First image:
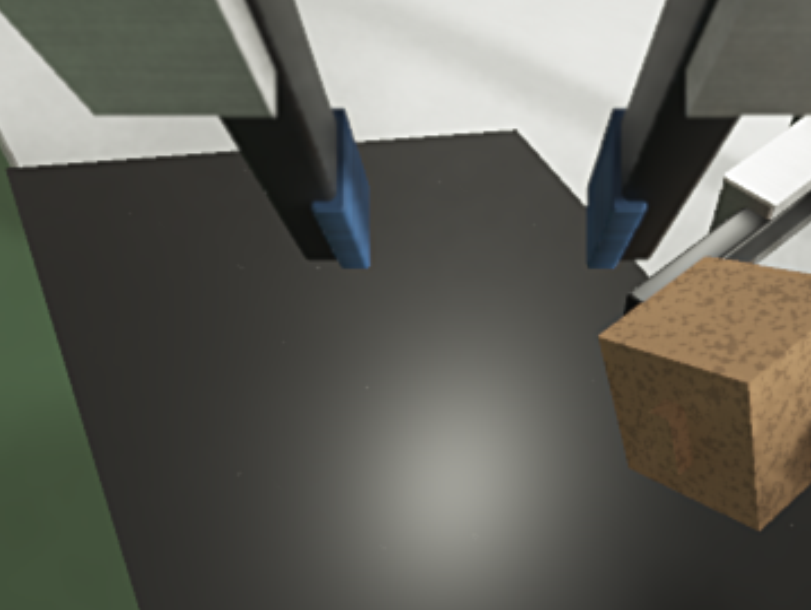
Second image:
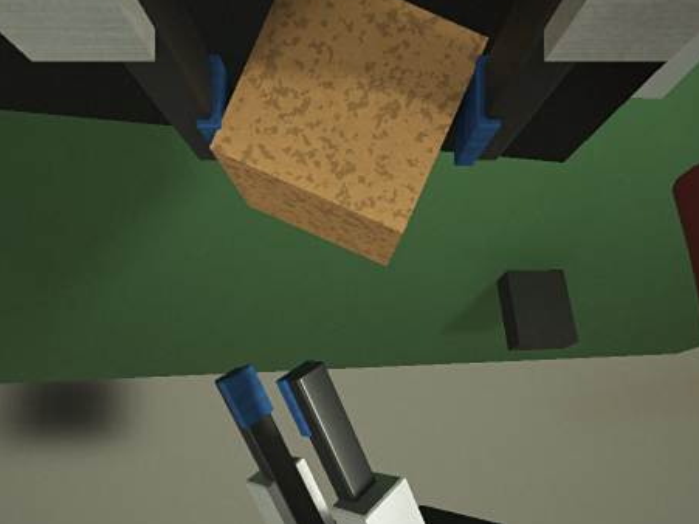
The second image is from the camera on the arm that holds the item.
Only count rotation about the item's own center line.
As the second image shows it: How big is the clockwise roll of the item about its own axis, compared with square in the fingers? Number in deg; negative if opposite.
24

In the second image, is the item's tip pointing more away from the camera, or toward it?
away

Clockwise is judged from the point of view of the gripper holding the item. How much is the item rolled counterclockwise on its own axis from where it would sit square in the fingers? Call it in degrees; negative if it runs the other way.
-24

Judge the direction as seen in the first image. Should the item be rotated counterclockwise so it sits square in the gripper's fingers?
no

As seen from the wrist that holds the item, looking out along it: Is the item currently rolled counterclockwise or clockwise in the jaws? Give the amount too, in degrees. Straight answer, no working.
24° clockwise
